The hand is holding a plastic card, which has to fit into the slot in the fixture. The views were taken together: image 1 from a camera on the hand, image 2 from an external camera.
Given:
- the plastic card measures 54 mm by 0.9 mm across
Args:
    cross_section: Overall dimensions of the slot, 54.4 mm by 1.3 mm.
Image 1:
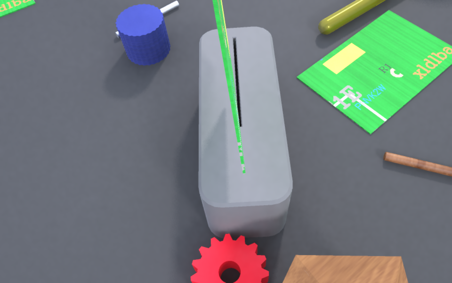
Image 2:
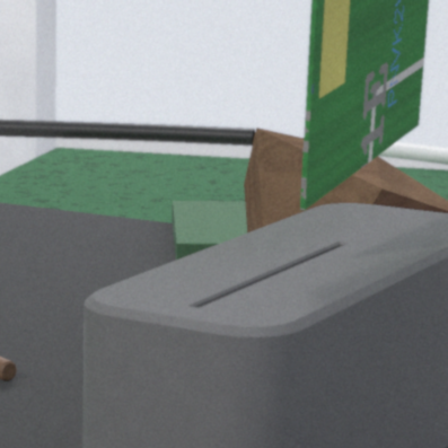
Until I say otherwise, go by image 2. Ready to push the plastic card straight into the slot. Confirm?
No. Swing the plastic card's rear end 8 degrees further from the camera, pivoting on its tip. Twist it 3 degrees clockwise, as seen from its rear end. Shift the plastic card 14.3 mm to the left and 28.9 mm nearer to the camera. Then guide it straight in.
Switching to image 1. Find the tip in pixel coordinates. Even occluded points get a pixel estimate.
x=237, y=117
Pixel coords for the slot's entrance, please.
x=236, y=78
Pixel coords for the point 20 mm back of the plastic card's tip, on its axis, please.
x=231, y=78
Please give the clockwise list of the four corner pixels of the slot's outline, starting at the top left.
x=233, y=38, x=235, y=38, x=241, y=124, x=238, y=124
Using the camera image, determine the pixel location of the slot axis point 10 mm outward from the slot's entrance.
x=236, y=62
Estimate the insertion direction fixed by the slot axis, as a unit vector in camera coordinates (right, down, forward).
[0.06, 0.54, 0.84]
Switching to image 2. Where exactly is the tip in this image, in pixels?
x=363, y=165
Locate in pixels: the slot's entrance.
x=273, y=272
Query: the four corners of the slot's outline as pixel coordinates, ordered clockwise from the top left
x=193, y=304, x=337, y=243, x=343, y=244, x=201, y=305
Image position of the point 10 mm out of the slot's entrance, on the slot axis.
x=276, y=213
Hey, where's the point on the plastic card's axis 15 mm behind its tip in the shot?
x=368, y=84
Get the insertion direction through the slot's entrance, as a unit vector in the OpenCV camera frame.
[0.00, 0.96, 0.28]
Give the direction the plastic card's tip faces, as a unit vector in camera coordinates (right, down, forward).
[0.02, 0.91, 0.41]
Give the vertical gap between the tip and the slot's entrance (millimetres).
13.3
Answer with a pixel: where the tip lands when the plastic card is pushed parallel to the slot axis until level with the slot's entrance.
x=359, y=238
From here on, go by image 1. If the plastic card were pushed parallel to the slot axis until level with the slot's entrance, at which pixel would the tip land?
x=238, y=136
